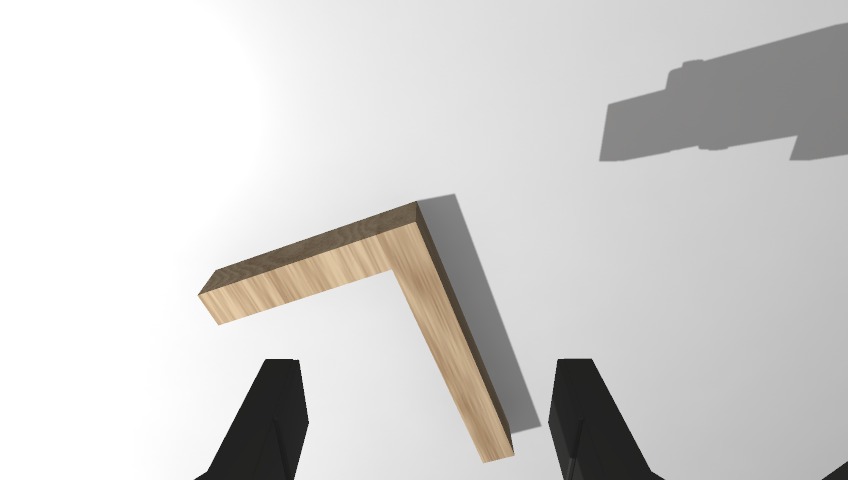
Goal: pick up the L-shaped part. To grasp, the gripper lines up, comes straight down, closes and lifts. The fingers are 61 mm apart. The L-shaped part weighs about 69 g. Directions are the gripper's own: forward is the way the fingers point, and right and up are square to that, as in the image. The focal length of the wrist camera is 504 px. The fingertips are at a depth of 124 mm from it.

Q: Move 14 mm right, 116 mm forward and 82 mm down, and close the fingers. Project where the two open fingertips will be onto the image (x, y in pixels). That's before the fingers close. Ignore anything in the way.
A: (397, 347) and (513, 347)

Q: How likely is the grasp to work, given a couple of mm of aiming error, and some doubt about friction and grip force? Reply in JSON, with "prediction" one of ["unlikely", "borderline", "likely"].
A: {"prediction": "likely"}

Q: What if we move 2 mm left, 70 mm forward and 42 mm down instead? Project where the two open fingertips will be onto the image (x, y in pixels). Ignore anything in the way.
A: (349, 344) and (498, 343)

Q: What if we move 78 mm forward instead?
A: (348, 243) and (507, 242)

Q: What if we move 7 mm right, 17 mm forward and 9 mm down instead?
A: (346, 372) and (560, 371)

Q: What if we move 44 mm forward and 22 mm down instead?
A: (339, 346) and (516, 346)

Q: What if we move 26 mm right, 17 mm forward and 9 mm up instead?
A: (412, 320) and (639, 320)

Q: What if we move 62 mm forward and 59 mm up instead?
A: (325, 95) and (528, 93)
